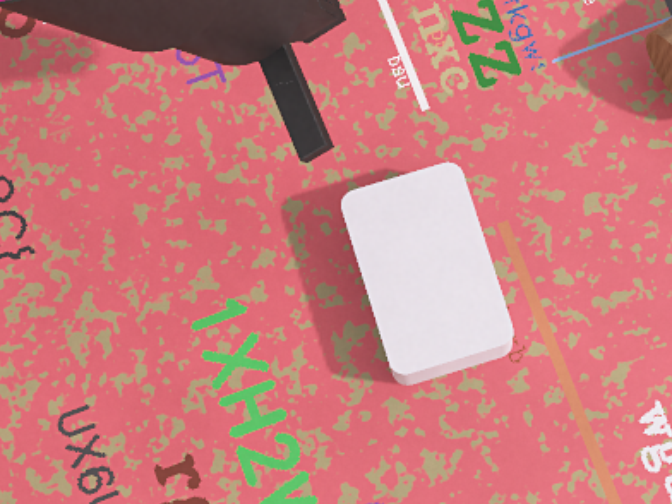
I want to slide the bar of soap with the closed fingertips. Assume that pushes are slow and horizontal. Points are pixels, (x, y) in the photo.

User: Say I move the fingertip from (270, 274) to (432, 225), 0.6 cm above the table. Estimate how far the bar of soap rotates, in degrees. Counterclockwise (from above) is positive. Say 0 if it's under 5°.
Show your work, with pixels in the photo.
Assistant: In the photo, it goes mostly right.
The center of mass is at (427, 274).
The push's line passes above the center of mass.
Pushing right, above the center of mass, turns it clockwise.
Answer: -40
